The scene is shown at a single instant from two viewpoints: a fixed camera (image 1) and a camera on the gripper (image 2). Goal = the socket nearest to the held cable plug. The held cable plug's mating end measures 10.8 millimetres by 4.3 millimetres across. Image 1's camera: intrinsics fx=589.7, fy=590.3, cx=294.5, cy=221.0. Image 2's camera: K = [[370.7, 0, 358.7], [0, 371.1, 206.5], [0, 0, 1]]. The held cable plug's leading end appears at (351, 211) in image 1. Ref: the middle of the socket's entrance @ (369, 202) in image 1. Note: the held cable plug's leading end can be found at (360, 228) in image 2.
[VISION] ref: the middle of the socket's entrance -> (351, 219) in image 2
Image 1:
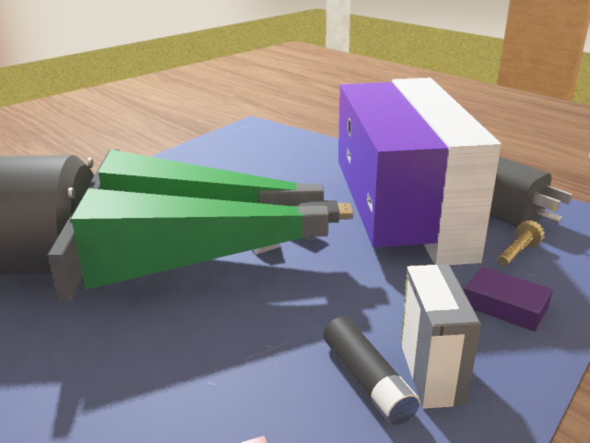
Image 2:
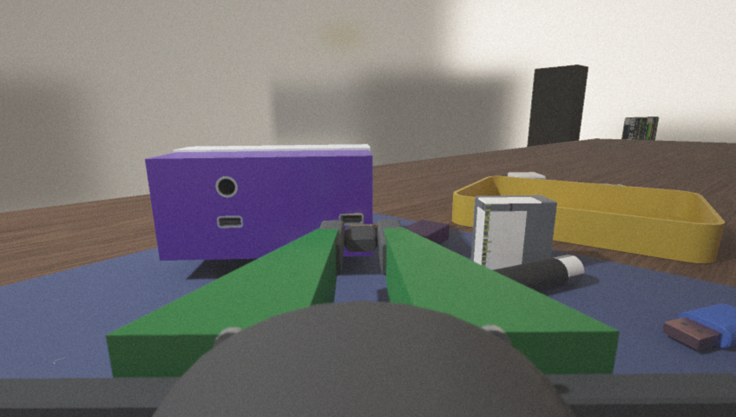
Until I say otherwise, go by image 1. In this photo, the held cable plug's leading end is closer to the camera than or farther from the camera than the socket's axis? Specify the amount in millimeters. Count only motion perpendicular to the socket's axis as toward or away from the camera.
closer, 3 mm

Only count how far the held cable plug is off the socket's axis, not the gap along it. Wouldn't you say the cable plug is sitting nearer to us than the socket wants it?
Yes
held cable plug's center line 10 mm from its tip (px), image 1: (331, 211)
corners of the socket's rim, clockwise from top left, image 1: (367, 193), (372, 203), (371, 211), (367, 201)
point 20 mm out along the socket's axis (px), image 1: (330, 204)
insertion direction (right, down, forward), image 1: [1.00, -0.06, 0.08]
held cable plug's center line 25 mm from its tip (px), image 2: (361, 244)
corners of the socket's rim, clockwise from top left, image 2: (340, 215), (362, 214), (362, 223), (340, 223)
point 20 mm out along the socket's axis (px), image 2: (352, 231)
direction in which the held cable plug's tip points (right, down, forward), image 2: [0.00, -0.22, 0.98]
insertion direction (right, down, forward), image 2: [-0.04, -0.24, 0.97]
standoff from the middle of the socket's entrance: 10 mm
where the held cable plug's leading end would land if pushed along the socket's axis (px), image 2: (359, 222)
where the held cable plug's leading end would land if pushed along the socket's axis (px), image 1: (371, 209)
